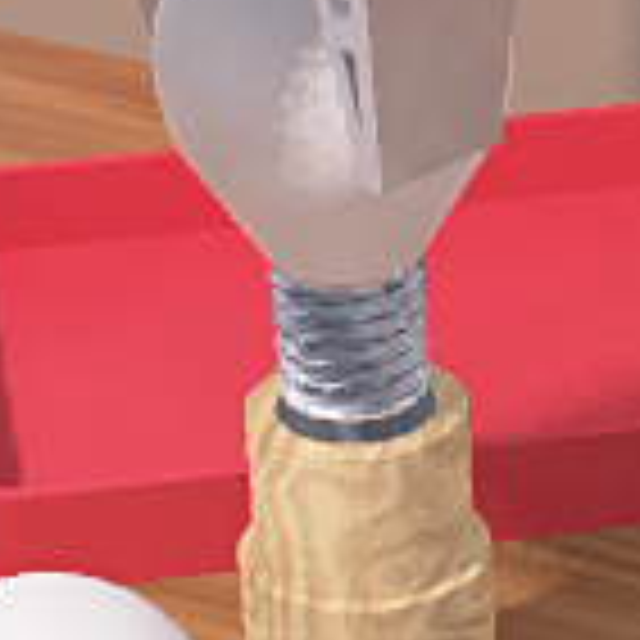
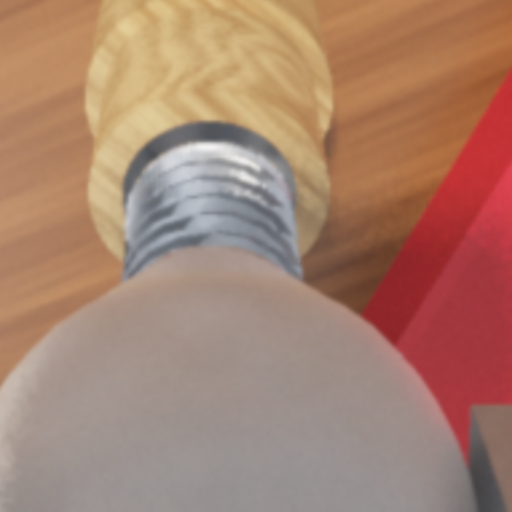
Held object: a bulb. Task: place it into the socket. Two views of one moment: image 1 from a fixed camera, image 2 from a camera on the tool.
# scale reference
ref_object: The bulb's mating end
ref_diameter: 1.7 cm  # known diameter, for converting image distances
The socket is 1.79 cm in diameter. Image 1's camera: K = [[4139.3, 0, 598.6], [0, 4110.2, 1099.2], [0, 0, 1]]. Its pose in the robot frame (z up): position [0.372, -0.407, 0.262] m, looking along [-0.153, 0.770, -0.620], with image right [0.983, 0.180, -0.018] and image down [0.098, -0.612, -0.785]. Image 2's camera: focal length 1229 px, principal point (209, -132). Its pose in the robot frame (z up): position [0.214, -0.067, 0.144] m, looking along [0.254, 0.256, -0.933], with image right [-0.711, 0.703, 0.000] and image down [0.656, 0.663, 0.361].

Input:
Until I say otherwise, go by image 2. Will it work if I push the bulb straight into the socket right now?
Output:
Yes. It's lined up and straight, so guide it straight in.
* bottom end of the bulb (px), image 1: (354, 388)
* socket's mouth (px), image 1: (356, 405)
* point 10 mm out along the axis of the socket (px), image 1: (351, 324)
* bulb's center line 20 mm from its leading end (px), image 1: (343, 223)
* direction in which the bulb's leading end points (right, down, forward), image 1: [0.02, 0.79, 0.62]
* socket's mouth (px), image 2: (209, 195)
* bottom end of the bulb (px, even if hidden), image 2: (210, 207)
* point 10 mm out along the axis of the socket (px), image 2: (209, 260)
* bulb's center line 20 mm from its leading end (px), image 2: (212, 352)
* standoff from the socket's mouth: 2.0 mm
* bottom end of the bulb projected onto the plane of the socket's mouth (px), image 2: (210, 195)
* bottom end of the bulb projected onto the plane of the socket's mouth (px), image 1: (355, 404)
